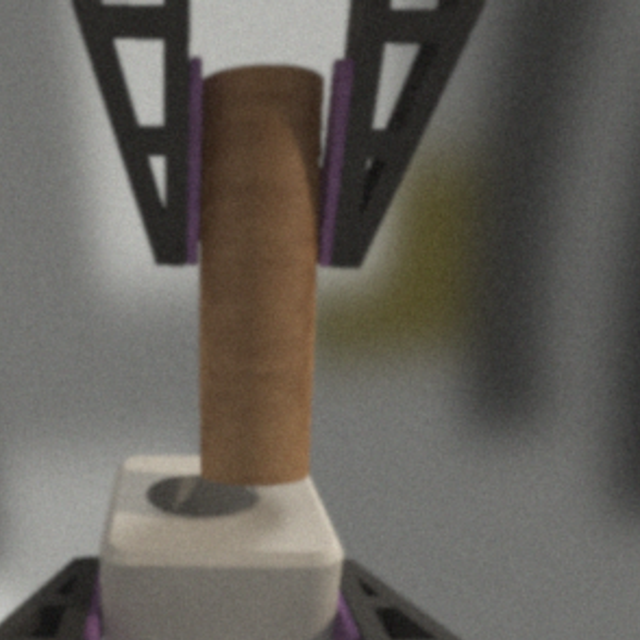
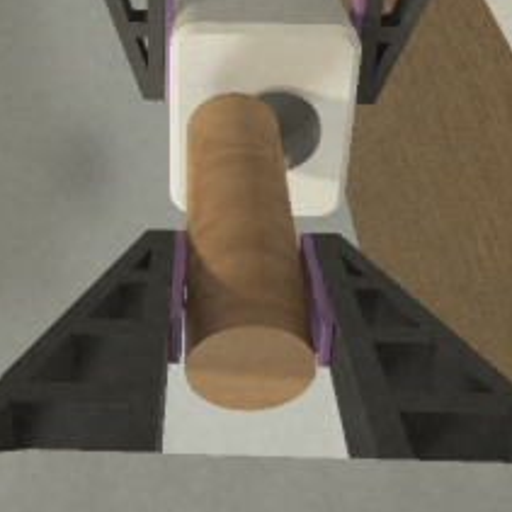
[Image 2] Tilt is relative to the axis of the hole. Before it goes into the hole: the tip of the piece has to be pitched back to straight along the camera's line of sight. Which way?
Away from the lens
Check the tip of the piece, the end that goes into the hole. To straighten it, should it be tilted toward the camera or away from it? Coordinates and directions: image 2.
Away from it
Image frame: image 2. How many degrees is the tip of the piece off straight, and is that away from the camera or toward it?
8.5°, toward the camera
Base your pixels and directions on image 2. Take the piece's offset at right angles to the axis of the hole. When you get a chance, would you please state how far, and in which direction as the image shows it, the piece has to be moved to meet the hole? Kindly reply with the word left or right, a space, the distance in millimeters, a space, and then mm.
right 9 mm
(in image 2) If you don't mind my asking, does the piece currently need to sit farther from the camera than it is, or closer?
farther
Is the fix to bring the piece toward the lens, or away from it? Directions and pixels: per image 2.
Away from the lens, 4 mm.
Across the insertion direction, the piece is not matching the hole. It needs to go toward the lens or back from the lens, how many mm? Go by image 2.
Back from the lens, 4 mm.
